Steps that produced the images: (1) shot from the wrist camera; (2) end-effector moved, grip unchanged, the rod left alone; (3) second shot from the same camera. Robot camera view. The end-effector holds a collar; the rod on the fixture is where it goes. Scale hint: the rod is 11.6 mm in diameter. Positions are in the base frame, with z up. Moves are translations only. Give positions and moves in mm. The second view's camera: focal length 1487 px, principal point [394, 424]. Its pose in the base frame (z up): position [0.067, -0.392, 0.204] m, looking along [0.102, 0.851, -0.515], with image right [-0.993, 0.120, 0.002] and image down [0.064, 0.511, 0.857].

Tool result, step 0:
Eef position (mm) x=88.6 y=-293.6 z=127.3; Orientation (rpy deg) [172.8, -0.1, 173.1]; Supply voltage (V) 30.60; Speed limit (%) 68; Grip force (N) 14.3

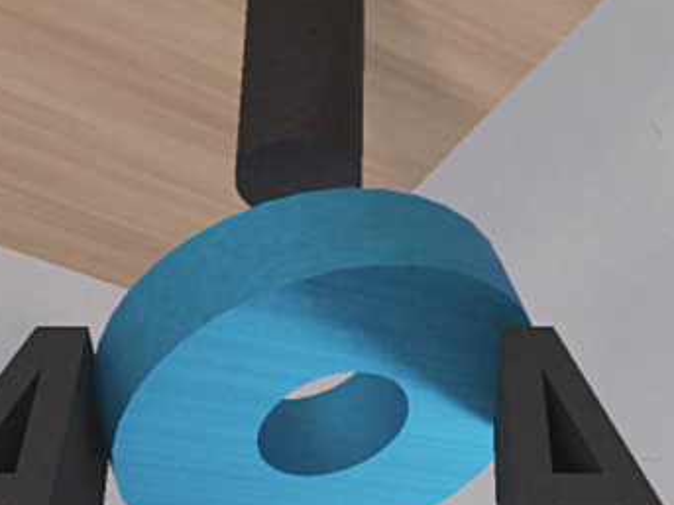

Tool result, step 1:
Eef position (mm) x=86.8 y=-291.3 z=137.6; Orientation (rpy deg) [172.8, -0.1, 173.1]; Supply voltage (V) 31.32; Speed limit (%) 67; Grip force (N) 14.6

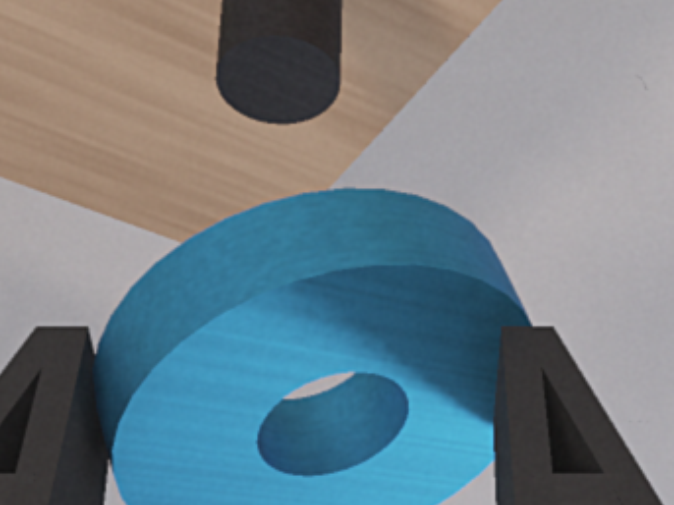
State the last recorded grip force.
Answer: 14.6 N
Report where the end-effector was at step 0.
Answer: x=88.6 y=-293.6 z=127.3
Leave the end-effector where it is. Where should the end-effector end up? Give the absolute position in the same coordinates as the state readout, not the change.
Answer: x=86.8 y=-291.3 z=137.6
